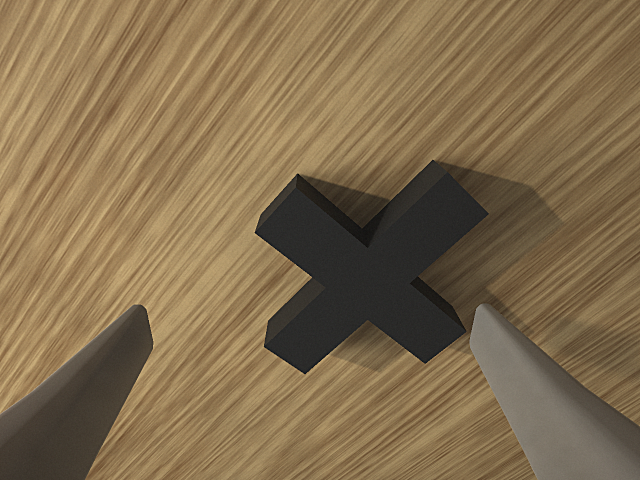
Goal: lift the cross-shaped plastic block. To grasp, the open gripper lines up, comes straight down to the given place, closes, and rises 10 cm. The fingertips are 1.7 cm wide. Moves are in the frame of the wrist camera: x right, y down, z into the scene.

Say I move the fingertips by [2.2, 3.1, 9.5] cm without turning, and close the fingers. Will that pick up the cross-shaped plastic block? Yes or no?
No
